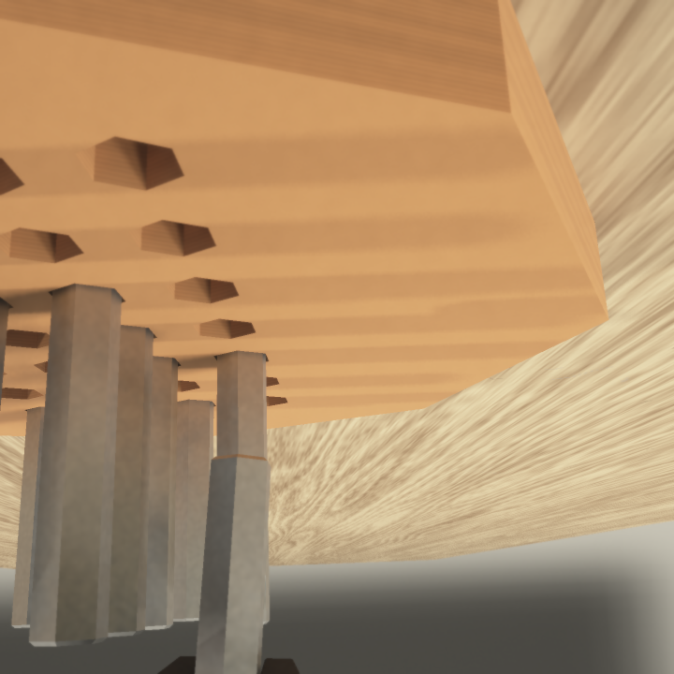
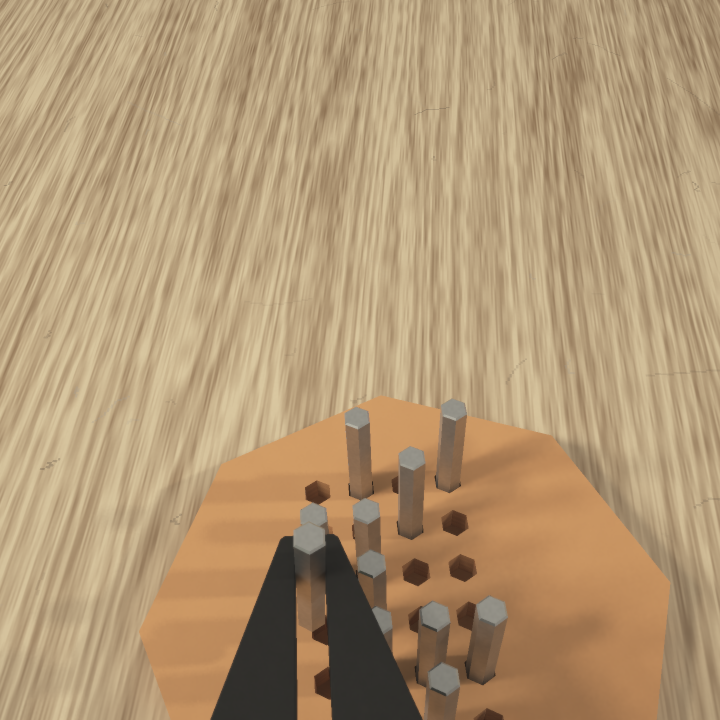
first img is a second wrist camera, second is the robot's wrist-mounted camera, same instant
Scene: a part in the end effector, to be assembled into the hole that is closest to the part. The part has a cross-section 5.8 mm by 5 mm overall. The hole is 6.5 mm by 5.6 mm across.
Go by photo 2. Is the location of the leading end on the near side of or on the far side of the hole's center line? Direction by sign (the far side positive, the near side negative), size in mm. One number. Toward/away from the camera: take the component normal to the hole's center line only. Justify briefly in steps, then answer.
Photo 2: leading end at (311, 617), hole at (325, 629)
Photo 1: leading end at (241, 459), hole at (225, 329)
Let g be the gap along the axis, d the offset away from photo 2's camera, and s the offset to the right in photo 2
s ≈ -2.3 mm
In photo 2 it looks 2.6 mm out along the axis: 0.39 g + 0.92 d + 0.01 s = 2.6
In photo 1 it looks 11.7 mm out along the axis: 0.95 g + 0.29 d + 0.08 s = 11.7
Solving: g = 13.4 mm, d = -2.8 mm
Final answer: -2.8
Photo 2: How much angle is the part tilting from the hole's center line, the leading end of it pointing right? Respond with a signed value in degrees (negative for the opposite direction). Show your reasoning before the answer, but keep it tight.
Leading end at (311, 617)
30 mm back along its center line: (309, 549)
If it were straight, that would be at (298, 542)
The difference has a component of 10.2 px right
At about 6.19 px/mm, that's 10.2 / 6.19 = 1.6 mm
Its rear end leans asin(1.6 / 30) = 3° that way, so its leading end points left
Final answer: -3
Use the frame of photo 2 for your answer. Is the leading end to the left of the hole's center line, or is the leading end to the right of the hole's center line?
left
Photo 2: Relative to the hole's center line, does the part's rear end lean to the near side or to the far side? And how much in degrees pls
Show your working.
If it were straight, the part would be seen about 24° from end-on
It's seen about 21° from end-on
Its rear end leans 24 - 21 = 3° to the near side, so its leading end points to the far side
Final answer: 3° to the near side
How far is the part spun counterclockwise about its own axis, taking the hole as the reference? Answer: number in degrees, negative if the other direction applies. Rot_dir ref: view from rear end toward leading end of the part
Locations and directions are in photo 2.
-1
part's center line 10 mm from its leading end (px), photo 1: (234, 575)
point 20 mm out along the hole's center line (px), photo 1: (224, 539)
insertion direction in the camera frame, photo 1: [-0.04, -0.95, 0.29]
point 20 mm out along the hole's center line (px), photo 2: (319, 586)
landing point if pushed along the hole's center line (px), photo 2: (316, 644)
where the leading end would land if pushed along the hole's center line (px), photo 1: (241, 318)
